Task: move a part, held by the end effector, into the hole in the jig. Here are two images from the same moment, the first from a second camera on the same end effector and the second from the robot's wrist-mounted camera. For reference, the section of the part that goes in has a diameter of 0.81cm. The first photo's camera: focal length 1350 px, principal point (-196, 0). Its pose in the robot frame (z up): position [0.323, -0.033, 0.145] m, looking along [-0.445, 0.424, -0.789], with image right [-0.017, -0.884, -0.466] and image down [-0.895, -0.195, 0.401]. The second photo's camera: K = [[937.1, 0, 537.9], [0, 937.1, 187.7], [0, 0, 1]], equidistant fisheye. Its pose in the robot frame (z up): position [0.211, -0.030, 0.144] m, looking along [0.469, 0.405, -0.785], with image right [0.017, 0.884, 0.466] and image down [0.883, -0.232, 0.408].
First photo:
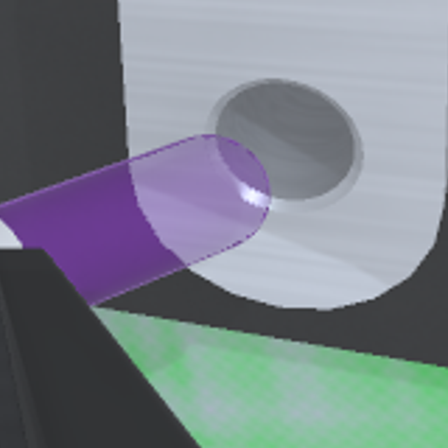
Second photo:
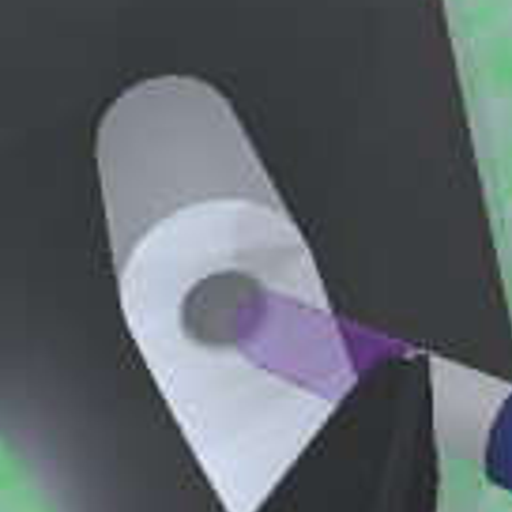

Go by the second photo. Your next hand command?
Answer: Tilt the part's rear end 32 degrees left and 6 degrees toward the camera, pivoting on its leading end. Shift the part 1.5 mm left and 0.8 mm away from the camera. Then push it straight in.
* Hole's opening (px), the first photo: (281, 147)
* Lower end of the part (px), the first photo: (250, 176)
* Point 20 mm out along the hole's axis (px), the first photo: (219, 307)
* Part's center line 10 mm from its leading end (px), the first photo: (143, 217)
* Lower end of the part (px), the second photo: (243, 318)
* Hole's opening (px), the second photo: (226, 312)
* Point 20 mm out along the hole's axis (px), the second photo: (269, 422)
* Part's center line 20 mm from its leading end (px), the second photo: (389, 382)
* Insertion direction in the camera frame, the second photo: [-0.47, -0.41, 0.78]
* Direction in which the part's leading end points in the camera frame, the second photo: [-0.87, -0.23, 0.44]
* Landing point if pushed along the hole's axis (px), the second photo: (236, 302)
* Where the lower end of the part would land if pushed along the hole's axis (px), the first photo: (259, 153)
